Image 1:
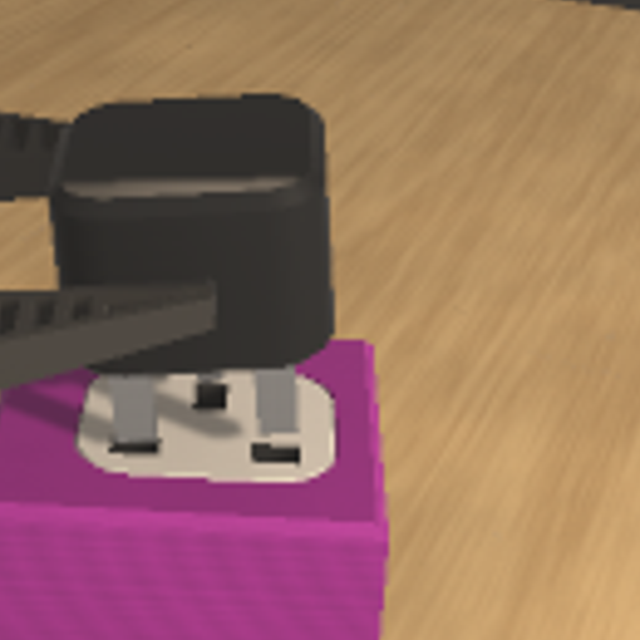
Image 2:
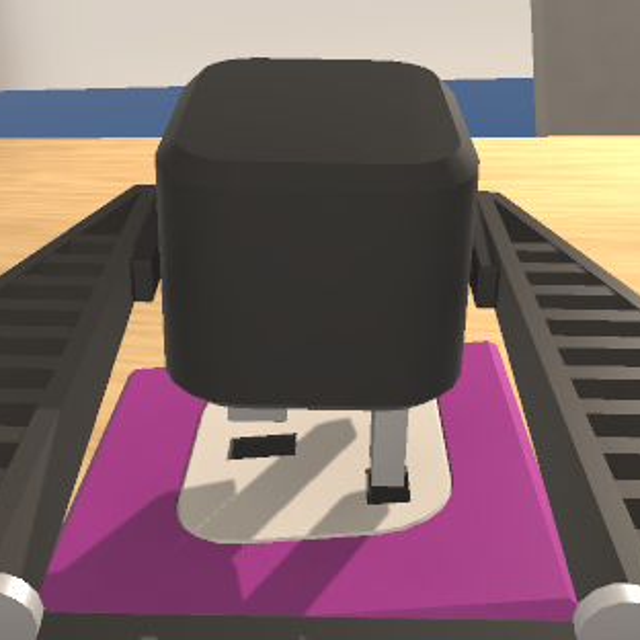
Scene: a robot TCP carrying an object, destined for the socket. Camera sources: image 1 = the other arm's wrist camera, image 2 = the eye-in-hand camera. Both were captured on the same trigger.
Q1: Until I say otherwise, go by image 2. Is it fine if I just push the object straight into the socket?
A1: Not yet. Tilt the object's back end 6° to the left and 8° further from the camera, pivoting on its tip. Then slide it straight in.
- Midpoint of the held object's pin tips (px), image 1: [210, 395]
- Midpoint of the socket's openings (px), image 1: [208, 419]
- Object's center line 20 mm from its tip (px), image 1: [201, 289]
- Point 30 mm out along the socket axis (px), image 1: [219, 247]
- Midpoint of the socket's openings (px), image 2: [315, 442]
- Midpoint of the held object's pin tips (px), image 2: [312, 415]
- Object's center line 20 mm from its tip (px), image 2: [314, 289]
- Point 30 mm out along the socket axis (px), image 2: [292, 240]
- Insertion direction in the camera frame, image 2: [0.10, 0.96, 0.25]
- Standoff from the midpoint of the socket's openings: 4 mm
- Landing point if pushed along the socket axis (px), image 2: [315, 442]
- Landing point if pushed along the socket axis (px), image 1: [208, 419]
